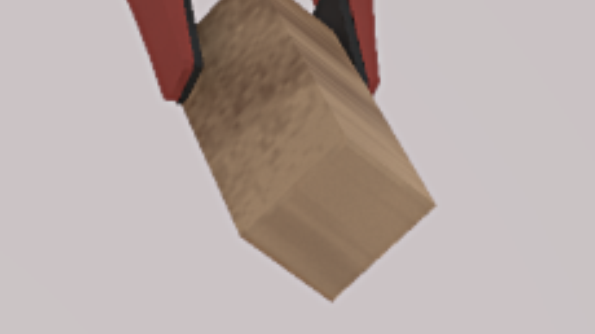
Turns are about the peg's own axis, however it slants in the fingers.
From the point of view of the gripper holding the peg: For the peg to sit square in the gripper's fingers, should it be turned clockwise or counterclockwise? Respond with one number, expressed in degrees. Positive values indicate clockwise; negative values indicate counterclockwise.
28
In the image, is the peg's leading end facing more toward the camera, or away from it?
Toward
